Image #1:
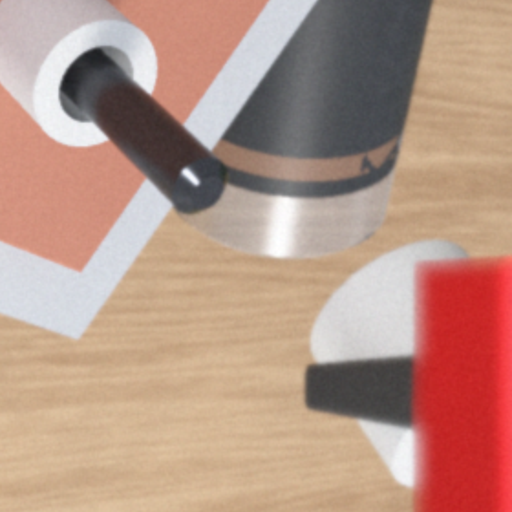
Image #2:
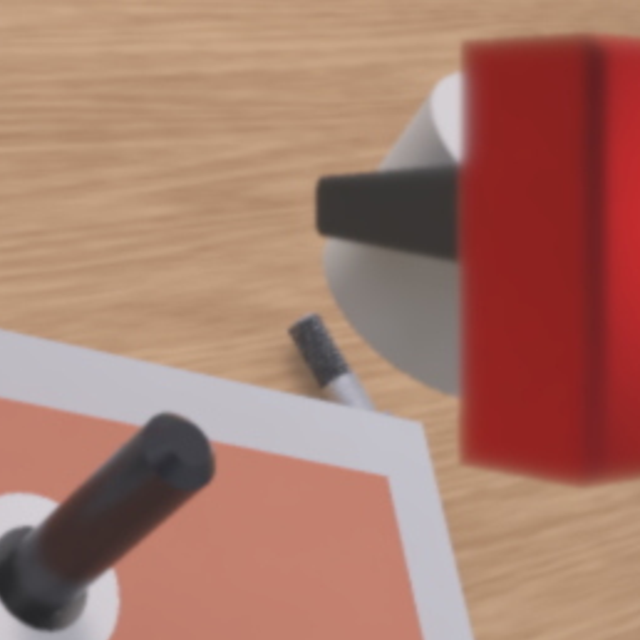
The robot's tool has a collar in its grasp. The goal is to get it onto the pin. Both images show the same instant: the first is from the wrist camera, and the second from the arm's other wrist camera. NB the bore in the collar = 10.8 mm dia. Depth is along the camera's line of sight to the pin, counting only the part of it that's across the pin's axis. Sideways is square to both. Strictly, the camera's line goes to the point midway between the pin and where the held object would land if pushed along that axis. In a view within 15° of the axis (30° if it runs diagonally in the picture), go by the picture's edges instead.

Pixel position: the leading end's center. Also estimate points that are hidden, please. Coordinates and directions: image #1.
(389, 305)

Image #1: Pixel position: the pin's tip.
(207, 193)

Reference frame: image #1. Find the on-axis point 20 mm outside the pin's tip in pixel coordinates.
(306, 290)

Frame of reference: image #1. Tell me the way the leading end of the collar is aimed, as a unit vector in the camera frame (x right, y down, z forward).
[-0.41, -0.71, 0.58]

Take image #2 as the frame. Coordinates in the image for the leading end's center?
(426, 309)

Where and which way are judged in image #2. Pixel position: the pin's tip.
(189, 442)

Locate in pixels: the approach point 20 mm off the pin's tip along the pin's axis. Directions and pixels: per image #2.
(322, 321)

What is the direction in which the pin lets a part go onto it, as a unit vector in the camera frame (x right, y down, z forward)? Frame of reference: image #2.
[-0.48, 0.58, 0.65]

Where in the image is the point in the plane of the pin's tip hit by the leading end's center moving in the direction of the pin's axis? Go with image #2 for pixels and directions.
(207, 496)

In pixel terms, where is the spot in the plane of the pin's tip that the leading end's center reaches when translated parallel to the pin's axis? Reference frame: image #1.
(226, 154)

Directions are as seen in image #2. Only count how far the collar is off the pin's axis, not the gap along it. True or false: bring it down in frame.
False

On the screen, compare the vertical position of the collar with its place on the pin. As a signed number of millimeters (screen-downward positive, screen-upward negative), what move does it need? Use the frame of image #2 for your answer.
-4 mm

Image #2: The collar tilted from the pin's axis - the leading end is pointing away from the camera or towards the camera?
Towards

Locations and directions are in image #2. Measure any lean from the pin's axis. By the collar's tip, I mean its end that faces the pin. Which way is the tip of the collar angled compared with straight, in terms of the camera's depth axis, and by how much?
Toward the camera, 4.3°

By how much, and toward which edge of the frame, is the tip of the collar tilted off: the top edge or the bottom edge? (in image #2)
9.4° toward the bottom edge

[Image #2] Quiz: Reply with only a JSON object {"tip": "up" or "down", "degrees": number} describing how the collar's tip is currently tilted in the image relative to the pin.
{"tip": "down", "degrees": 9.4}

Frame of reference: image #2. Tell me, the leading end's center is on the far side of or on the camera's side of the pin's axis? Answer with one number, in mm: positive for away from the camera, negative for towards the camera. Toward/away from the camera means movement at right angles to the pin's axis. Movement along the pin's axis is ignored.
-2

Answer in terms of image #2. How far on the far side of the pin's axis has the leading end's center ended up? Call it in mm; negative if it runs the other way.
-2
